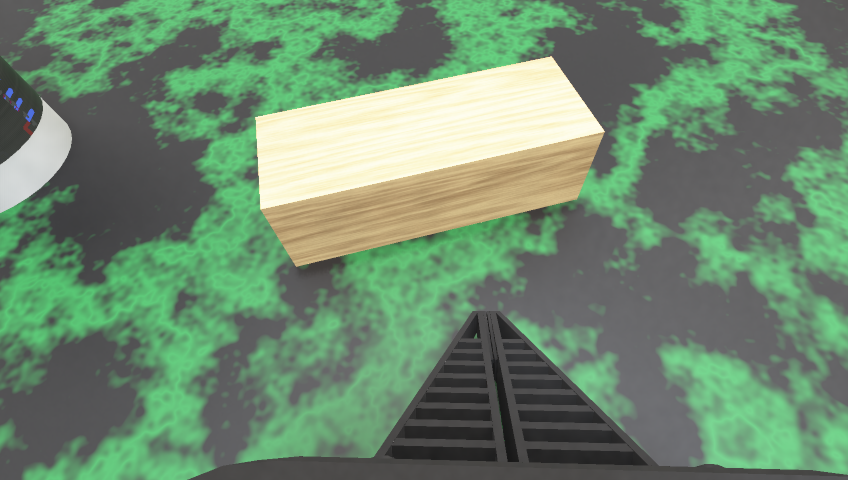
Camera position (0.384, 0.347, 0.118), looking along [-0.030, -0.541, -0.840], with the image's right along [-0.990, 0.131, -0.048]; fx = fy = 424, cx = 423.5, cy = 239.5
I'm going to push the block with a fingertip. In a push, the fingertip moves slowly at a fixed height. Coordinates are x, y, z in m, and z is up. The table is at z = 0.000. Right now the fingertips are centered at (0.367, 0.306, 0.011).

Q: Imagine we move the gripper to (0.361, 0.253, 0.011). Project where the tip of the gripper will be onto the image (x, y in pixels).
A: (472, 169)

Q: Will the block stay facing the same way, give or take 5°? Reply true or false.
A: false

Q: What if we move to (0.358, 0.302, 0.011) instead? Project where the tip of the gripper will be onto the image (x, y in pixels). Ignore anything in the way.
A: (518, 301)

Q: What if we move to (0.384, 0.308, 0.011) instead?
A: (422, 336)

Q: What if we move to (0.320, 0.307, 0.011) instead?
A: (663, 299)
